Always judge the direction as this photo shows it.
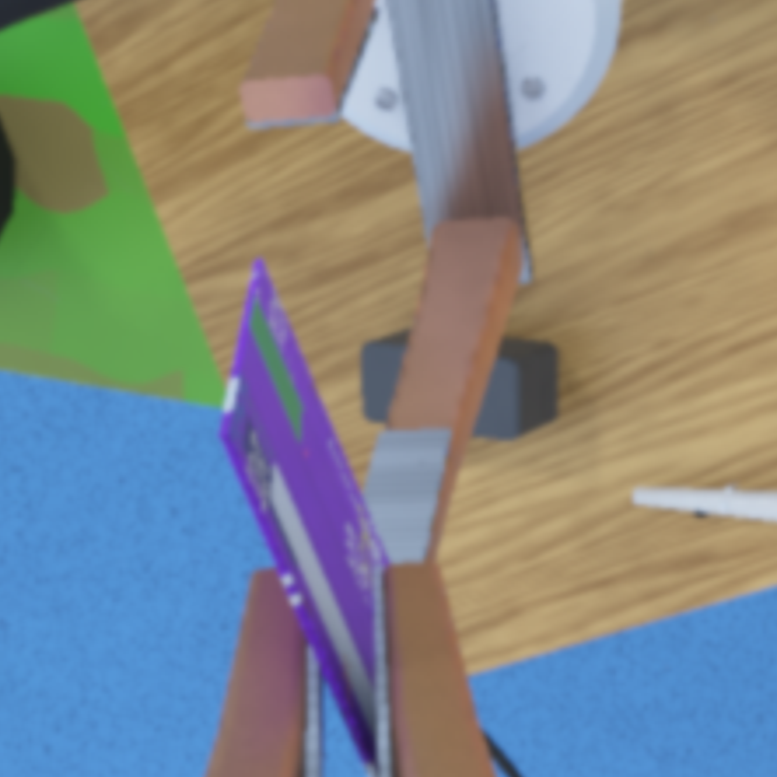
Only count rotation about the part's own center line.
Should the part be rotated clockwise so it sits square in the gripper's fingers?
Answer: Yes
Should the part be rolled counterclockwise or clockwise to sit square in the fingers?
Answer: Clockwise
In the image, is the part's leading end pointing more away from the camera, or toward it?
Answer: Away
